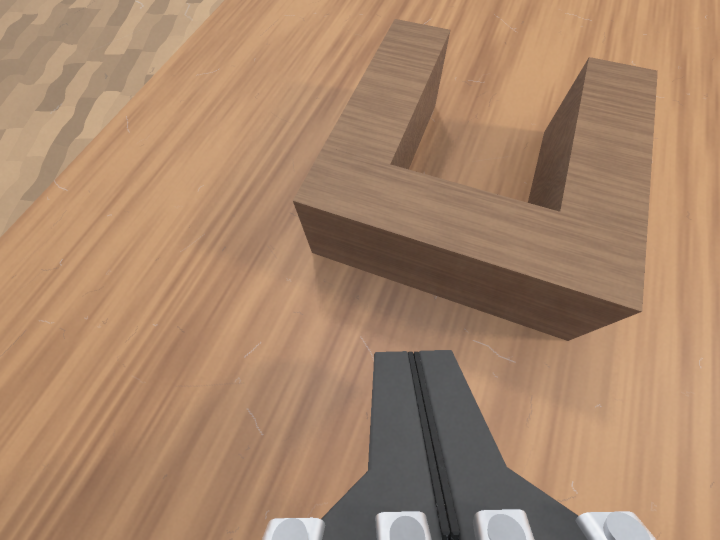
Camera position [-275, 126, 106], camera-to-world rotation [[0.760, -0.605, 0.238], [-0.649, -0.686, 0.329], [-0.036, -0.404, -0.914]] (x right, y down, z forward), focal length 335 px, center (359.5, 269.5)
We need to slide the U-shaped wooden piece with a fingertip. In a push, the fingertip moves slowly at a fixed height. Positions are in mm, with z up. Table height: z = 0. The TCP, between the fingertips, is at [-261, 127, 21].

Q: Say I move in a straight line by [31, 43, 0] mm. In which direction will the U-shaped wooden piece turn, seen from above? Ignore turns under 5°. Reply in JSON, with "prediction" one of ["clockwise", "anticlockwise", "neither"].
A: {"prediction": "clockwise"}

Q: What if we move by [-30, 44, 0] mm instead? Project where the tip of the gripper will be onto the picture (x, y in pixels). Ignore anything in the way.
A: [214, 317]

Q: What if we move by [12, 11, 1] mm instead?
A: [416, 307]

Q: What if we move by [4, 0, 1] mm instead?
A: [424, 360]

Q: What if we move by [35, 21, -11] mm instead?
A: [442, 250]
